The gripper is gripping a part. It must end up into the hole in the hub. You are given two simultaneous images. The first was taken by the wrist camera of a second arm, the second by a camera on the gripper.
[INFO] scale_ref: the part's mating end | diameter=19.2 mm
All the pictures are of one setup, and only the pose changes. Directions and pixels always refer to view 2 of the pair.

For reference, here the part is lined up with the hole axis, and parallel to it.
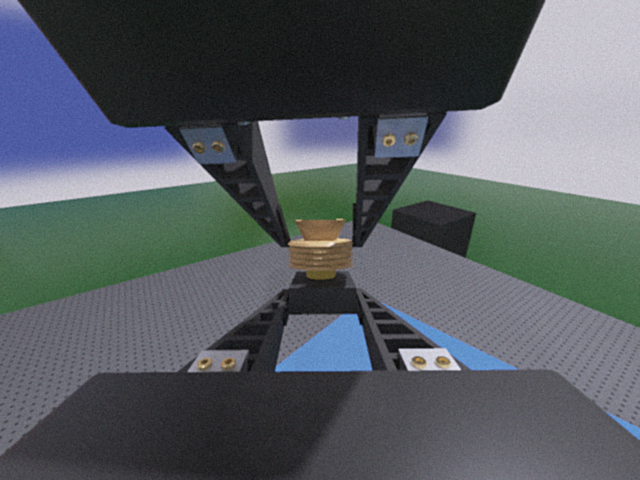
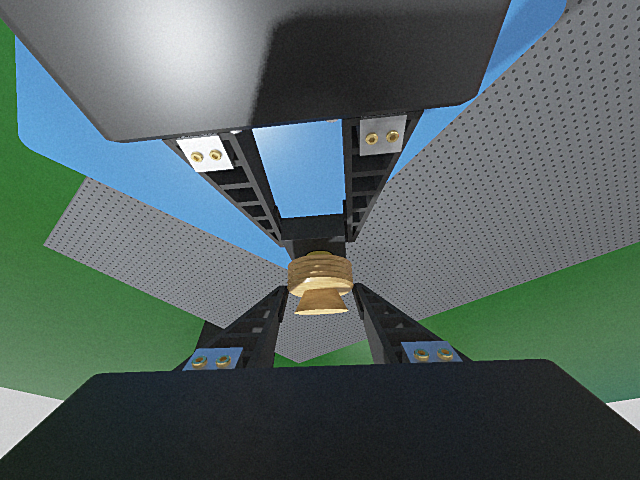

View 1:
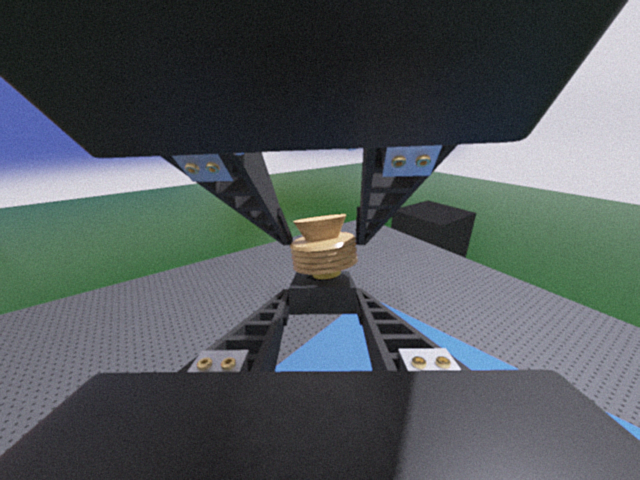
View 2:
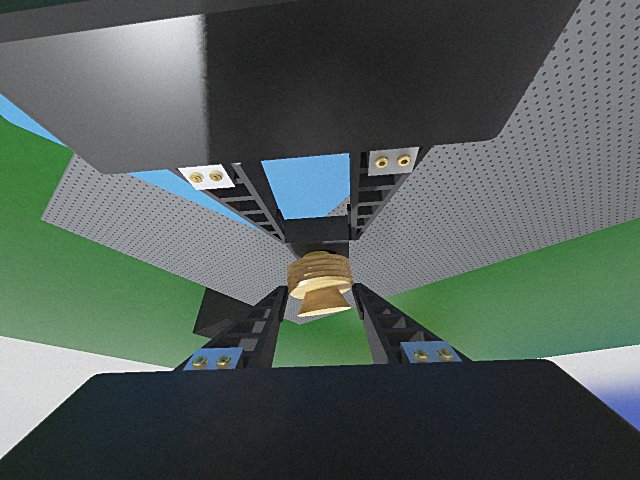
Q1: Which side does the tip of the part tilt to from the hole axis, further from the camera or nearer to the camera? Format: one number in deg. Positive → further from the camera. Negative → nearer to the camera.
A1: +9
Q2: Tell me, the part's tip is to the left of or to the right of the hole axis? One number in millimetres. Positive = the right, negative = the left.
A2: -4
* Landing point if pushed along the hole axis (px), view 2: [316, 253]
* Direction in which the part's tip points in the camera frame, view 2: [-0.13, -0.89, 0.44]
